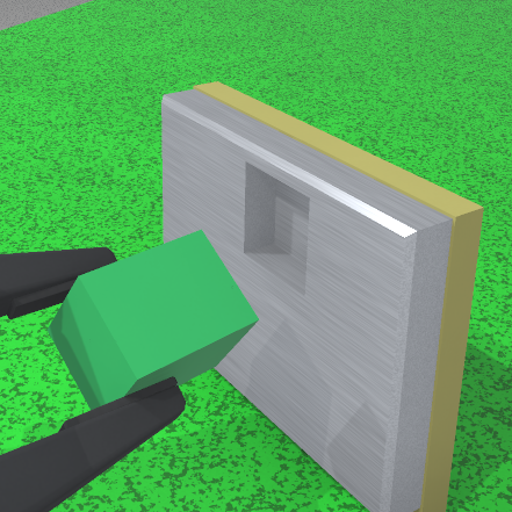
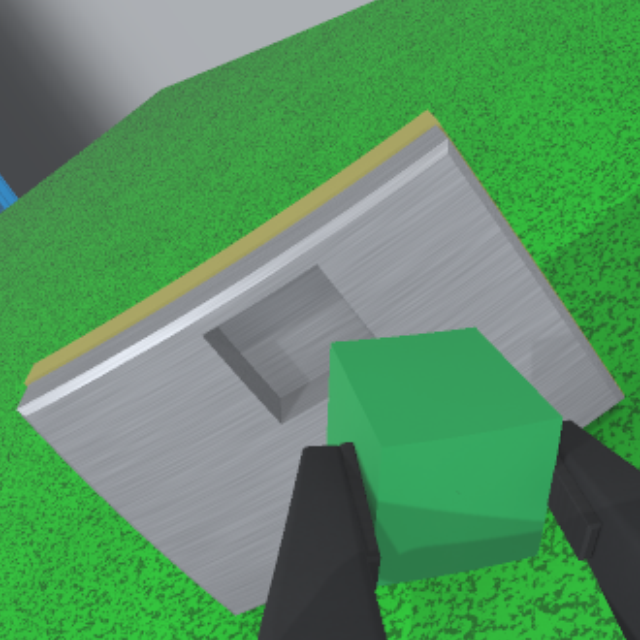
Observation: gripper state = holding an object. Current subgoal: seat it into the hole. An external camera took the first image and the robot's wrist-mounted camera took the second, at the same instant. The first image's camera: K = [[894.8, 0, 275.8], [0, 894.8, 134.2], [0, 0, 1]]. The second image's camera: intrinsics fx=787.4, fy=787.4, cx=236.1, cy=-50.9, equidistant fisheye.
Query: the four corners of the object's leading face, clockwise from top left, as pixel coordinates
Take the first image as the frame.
(201, 229), (259, 319), (215, 366), (164, 281)
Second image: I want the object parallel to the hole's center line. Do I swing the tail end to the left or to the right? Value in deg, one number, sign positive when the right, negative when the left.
-7.0
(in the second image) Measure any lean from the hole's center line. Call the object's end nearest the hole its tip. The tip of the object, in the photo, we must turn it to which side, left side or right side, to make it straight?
right
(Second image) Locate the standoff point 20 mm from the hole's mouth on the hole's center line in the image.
(303, 397)
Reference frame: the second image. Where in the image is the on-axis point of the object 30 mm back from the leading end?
(455, 489)
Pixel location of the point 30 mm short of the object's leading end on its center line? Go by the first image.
(108, 344)
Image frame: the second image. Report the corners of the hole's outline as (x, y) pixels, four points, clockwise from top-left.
(201, 335), (316, 263), (393, 358), (281, 424)
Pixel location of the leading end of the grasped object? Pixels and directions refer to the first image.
(208, 299)
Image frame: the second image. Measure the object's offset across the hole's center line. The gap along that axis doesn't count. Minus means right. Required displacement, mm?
18 mm
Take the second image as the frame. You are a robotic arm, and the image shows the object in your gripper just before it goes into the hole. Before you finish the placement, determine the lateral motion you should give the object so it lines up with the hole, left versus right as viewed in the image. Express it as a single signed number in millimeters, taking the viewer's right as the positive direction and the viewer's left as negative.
-18 mm
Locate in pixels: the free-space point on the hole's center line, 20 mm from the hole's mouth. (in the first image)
(215, 245)
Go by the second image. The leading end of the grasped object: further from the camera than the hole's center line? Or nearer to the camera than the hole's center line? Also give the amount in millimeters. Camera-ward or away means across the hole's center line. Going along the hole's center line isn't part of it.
nearer, 4 mm
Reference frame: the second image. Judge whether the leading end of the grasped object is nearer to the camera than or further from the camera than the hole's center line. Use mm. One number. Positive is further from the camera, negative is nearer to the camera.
-4
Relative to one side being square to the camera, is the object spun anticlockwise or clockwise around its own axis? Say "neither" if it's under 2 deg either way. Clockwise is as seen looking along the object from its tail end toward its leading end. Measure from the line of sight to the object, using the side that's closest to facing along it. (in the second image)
clockwise
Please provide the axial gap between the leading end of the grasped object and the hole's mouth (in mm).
33 mm
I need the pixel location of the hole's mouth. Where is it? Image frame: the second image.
(298, 348)
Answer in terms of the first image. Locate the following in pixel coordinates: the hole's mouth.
(274, 227)
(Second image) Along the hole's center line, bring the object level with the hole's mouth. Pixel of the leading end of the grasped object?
(375, 317)
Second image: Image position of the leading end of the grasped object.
(400, 399)
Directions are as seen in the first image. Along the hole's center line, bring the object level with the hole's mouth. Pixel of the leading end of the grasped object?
(312, 263)
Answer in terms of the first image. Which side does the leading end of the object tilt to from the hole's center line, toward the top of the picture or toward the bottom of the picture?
up
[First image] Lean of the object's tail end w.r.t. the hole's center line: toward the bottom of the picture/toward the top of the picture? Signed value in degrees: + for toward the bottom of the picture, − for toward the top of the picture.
+4.3
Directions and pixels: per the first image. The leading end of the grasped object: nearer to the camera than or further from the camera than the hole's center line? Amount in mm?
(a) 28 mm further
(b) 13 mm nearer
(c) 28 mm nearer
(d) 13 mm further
b
